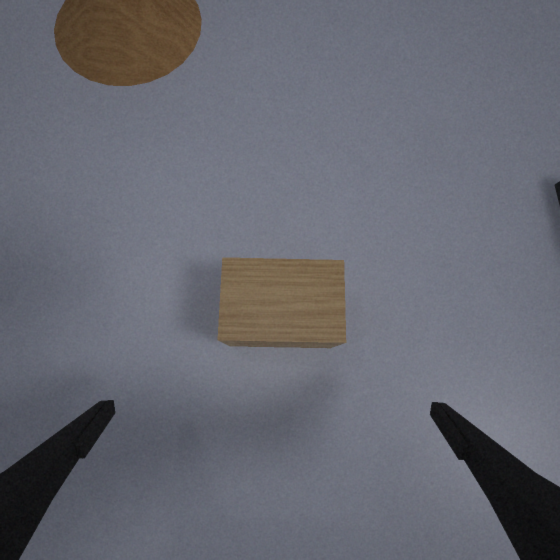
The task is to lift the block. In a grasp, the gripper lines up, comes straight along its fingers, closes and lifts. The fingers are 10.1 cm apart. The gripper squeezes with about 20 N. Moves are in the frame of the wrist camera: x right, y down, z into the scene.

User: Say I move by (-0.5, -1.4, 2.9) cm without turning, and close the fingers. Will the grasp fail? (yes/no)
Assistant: yes

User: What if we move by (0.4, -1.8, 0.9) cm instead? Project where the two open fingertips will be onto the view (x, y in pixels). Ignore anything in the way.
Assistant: (140, 345) and (432, 347)

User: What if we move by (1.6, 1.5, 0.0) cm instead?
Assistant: (166, 452) and (479, 453)

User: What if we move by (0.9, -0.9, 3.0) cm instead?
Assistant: (172, 356) and (422, 358)
